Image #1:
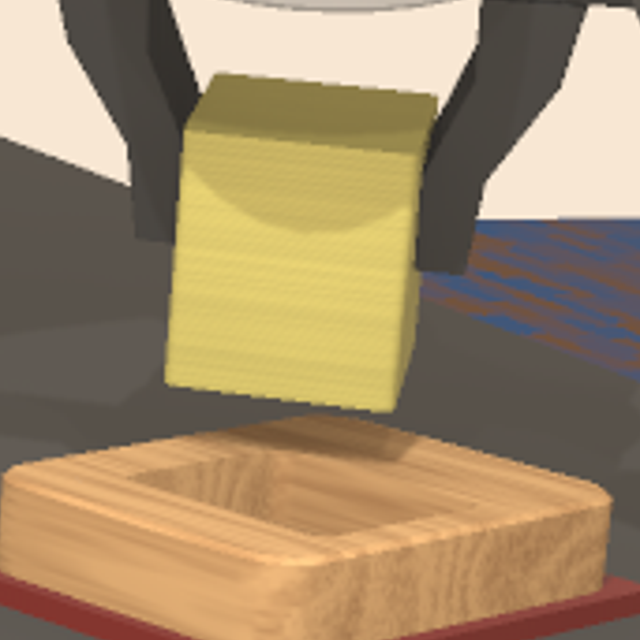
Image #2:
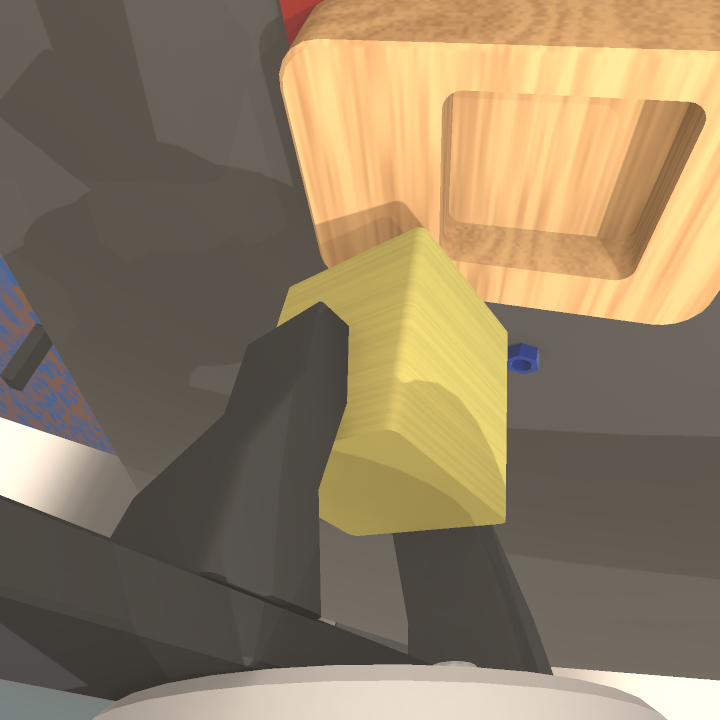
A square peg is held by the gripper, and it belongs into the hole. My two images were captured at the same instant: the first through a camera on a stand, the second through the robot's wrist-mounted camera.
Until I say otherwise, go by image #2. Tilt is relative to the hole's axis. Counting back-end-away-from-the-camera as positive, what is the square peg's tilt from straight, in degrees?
-5 degrees
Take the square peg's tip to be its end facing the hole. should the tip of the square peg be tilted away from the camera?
no
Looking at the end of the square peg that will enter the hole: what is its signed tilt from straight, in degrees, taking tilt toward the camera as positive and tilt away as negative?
-5°
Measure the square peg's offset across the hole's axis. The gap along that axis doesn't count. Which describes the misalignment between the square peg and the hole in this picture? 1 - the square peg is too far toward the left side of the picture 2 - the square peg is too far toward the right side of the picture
1
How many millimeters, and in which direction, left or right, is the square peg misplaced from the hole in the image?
24 mm, left
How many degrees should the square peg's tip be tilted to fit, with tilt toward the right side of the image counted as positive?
6°
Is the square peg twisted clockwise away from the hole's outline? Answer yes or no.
No
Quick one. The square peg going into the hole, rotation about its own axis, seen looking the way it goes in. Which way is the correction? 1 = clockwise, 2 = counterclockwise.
1
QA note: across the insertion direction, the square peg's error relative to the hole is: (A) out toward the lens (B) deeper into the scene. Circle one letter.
B
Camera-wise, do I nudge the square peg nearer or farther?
nearer
